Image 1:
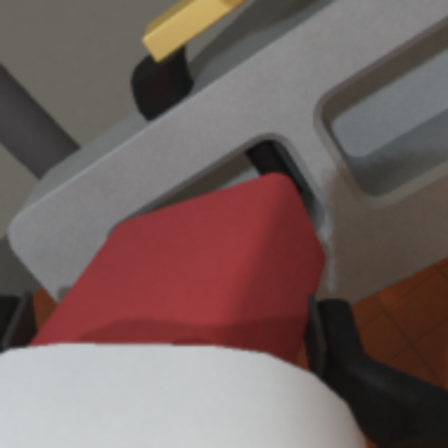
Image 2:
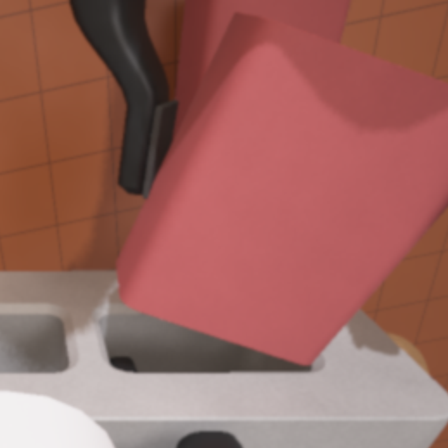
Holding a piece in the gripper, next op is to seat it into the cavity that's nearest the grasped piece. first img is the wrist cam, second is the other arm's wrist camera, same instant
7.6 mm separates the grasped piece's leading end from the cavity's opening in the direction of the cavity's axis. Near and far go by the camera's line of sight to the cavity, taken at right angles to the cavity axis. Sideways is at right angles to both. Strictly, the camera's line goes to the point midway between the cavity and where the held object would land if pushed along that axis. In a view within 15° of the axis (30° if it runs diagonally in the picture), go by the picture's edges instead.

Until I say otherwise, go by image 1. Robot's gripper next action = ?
Tilt the piece's rear end 14 degrees to the right and 9 degrees toward the viewer, pivoting on its leading end. Turn it 8 degrees anticlockwise, as seen from its rear end. Then guide it straight in.

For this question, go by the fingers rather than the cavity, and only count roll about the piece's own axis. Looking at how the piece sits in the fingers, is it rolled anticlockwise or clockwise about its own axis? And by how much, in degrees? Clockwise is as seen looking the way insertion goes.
anticlockwise, 27 degrees
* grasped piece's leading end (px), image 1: [215, 246]
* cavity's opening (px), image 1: [217, 233]
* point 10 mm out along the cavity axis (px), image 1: [216, 251]
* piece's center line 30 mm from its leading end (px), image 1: [172, 328]
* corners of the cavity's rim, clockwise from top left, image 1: [106, 239], [276, 133], [333, 227], [168, 318]
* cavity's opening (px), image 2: [200, 334]
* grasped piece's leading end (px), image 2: [208, 308]
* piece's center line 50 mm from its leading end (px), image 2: [359, 75]
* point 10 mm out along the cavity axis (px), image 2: [210, 299]
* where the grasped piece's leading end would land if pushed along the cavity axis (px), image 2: [201, 335]
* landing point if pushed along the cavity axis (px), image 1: [216, 232]

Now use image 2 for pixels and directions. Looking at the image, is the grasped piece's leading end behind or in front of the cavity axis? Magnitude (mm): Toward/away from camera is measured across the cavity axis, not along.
0 mm
